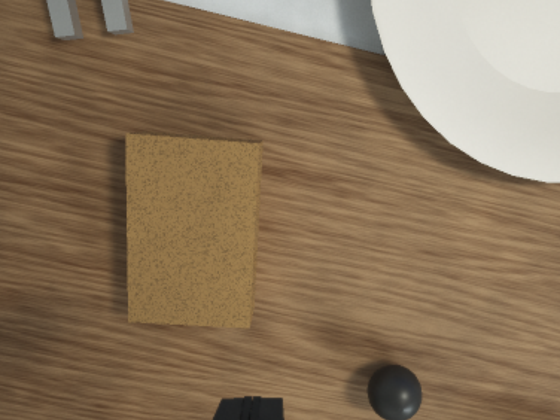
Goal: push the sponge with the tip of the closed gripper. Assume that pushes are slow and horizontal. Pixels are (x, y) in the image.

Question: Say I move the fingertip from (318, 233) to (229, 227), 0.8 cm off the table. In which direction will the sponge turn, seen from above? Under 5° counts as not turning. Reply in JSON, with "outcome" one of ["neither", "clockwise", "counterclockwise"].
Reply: {"outcome": "neither"}
